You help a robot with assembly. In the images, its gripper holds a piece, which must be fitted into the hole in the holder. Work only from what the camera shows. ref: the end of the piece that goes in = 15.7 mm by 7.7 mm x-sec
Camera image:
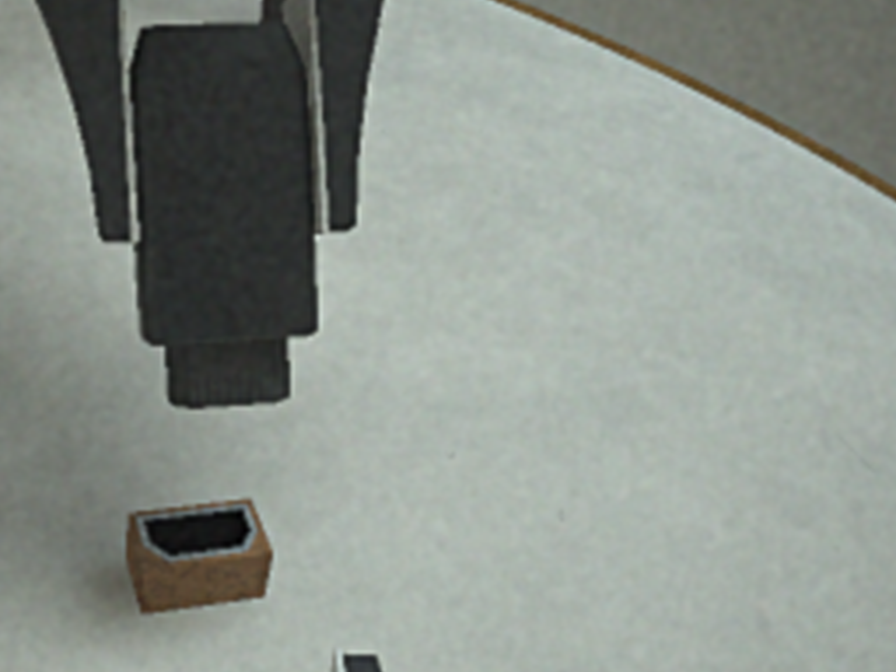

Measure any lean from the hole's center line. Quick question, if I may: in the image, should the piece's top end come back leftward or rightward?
It should come back 9.2° rightward.

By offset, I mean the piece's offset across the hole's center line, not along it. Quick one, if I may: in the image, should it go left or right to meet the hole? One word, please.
left

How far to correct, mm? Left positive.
2.1 mm

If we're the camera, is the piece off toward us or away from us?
toward us

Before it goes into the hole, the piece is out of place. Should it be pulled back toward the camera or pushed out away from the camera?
Pushed out

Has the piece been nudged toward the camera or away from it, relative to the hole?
Toward it

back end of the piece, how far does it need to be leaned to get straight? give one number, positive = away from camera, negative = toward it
-26.4°
